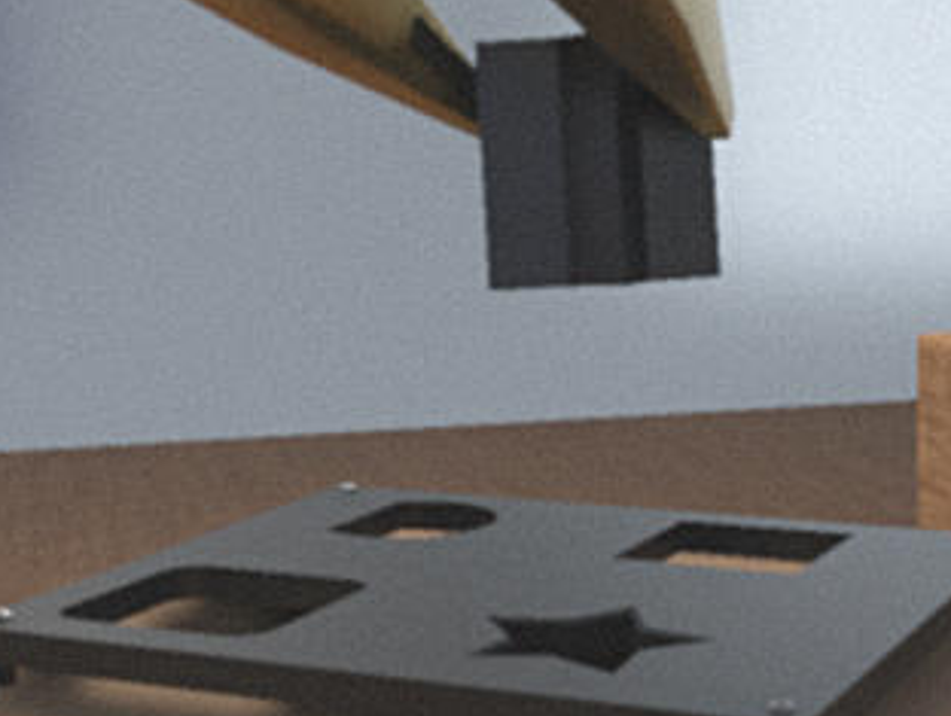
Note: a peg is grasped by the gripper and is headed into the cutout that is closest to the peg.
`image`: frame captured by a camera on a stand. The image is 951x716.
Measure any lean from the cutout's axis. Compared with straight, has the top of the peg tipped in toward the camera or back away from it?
It has tipped 4 degrees back away from the camera.
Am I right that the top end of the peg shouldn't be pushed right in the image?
No
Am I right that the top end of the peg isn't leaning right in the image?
Yes
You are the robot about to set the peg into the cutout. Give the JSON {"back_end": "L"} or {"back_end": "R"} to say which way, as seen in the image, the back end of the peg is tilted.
{"back_end": "L"}
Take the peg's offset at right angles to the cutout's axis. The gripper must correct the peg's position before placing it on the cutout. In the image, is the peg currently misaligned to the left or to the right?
To the right
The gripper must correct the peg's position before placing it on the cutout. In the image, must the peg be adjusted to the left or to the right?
To the left
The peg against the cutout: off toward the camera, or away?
away
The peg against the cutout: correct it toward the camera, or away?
toward the camera
